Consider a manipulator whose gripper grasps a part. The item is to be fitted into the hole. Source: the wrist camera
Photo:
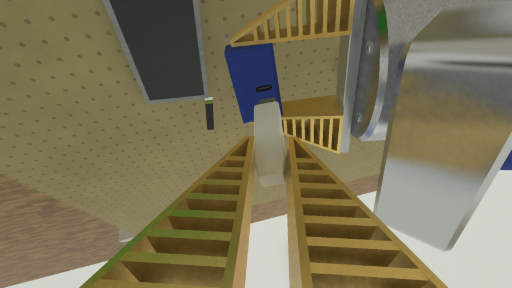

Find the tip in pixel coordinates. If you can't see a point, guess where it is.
(266, 100)
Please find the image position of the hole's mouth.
(263, 88)
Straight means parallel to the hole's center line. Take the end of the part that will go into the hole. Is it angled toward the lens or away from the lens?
Toward the lens
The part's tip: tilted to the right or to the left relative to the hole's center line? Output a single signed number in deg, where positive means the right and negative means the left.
5.7
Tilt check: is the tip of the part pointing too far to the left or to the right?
right
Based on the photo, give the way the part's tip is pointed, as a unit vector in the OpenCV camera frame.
[-0.01, -0.74, 0.68]
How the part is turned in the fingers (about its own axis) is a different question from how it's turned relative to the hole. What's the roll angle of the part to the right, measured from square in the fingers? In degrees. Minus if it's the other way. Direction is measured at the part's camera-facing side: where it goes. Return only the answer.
-11.5
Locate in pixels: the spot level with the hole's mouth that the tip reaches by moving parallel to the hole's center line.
(263, 86)
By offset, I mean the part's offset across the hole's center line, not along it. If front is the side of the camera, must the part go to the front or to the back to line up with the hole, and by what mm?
To the back, 1 mm.
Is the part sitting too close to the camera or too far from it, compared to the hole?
Too close
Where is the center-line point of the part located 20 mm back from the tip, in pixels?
(268, 130)
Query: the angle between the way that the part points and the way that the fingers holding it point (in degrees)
9.0
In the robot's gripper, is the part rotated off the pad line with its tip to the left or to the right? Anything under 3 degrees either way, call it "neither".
Left
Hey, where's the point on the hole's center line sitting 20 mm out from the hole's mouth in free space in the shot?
(267, 105)
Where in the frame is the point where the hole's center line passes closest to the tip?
(267, 103)
